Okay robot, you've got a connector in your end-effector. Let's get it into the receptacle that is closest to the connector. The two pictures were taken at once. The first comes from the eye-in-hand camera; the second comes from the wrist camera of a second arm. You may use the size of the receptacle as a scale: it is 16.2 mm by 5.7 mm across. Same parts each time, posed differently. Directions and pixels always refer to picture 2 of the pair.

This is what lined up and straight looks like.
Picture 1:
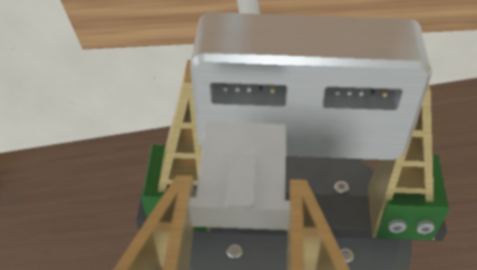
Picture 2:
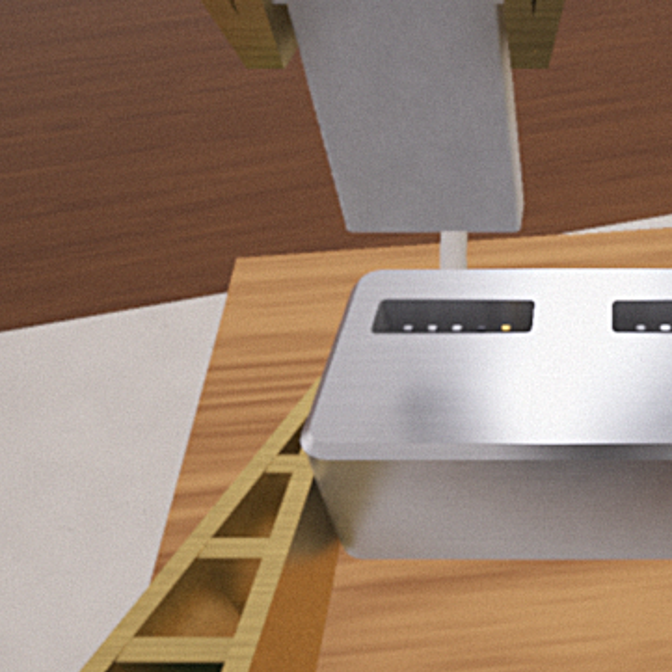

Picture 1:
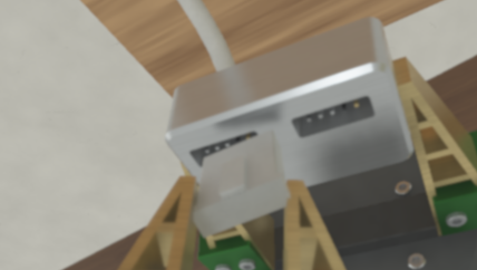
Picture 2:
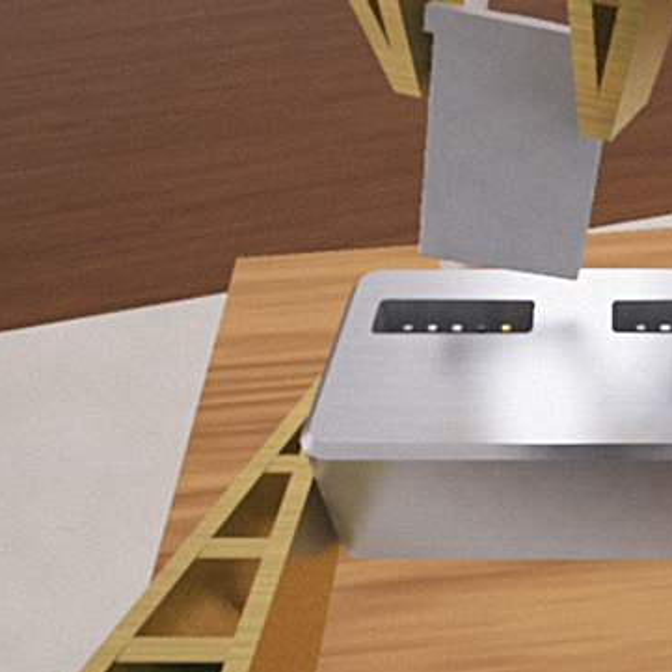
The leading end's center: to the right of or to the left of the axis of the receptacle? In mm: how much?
5.3 mm right
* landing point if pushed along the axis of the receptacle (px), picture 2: (506, 302)
